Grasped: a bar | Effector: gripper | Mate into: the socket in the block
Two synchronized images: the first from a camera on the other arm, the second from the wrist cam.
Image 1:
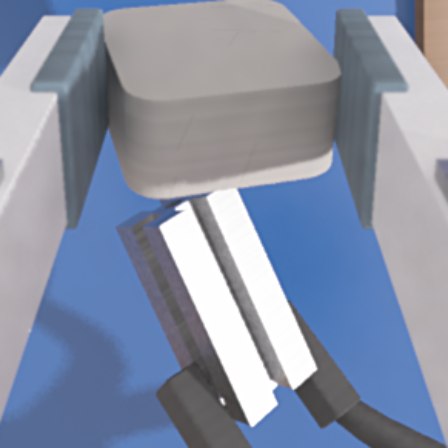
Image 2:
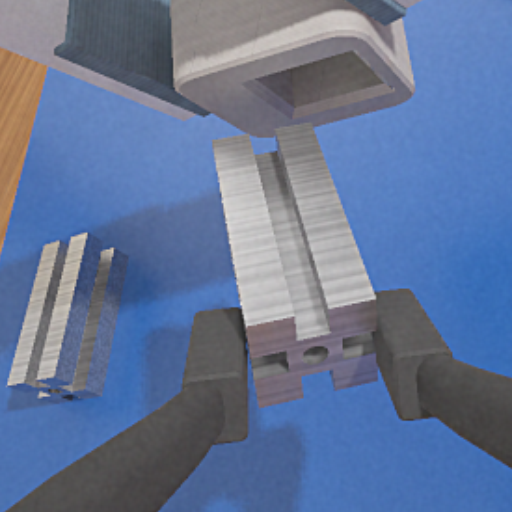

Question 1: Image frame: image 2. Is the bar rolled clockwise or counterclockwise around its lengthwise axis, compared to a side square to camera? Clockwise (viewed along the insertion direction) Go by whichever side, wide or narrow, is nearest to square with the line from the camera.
Clockwise
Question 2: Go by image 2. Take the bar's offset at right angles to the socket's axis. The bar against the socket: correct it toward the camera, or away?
toward the camera
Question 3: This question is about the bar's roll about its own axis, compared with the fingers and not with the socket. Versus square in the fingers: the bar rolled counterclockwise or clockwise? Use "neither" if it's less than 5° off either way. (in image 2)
neither
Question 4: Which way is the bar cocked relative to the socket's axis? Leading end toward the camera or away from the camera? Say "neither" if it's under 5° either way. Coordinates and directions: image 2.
Away
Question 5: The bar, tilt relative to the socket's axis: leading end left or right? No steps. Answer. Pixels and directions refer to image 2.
Left
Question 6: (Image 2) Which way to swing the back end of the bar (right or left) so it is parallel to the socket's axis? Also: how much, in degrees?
Left, 7°
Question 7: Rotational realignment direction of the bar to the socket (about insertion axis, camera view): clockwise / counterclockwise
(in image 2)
counterclockwise
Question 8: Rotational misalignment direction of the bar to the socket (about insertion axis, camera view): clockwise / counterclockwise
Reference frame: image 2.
clockwise
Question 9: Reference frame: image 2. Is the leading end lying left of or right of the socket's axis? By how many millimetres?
Left, 13.1 mm
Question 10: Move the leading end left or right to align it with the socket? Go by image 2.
Right
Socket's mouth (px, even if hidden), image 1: (232, 131)
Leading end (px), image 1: (173, 204)
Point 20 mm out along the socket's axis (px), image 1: (228, 207)
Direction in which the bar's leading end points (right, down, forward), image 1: [-0.40, -0.91, -0.10]
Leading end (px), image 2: (266, 169)
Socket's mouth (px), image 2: (320, 87)
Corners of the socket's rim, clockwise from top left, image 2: (251, 83), (350, 55), (385, 90), (295, 115)
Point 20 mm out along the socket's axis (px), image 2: (333, 179)
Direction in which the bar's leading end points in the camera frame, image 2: [-0.20, -0.52, 0.83]
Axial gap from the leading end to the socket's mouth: 15.4 mm
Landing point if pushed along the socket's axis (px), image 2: (259, 100)
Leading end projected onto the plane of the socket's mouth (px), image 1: (173, 144)
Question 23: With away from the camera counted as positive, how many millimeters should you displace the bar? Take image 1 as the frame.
5.6 mm
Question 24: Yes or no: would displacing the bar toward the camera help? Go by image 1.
No
